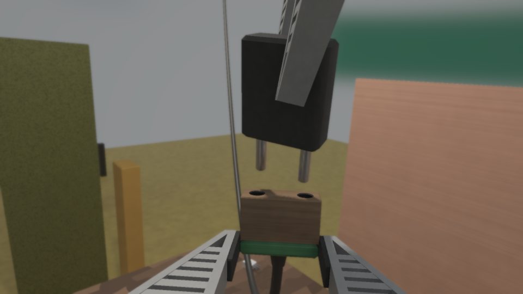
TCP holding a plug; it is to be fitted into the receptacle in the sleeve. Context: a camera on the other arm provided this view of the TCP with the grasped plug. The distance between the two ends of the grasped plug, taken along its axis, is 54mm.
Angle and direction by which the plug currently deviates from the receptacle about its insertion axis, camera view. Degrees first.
23° clockwise
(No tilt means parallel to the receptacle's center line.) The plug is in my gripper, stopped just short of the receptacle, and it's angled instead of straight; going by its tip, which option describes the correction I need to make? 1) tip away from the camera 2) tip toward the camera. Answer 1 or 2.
2
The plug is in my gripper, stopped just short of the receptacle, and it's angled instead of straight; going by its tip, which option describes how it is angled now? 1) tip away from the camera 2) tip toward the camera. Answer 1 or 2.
1
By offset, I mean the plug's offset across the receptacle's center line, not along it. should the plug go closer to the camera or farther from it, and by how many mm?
closer to the camera, 5.7 mm
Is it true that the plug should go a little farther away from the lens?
No
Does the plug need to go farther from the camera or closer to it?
Closer to the camera, by 5.7 mm.
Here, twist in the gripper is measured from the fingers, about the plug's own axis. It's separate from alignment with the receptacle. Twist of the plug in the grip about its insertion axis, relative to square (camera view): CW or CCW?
CW
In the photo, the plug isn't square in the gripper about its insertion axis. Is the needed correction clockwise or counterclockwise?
Counterclockwise
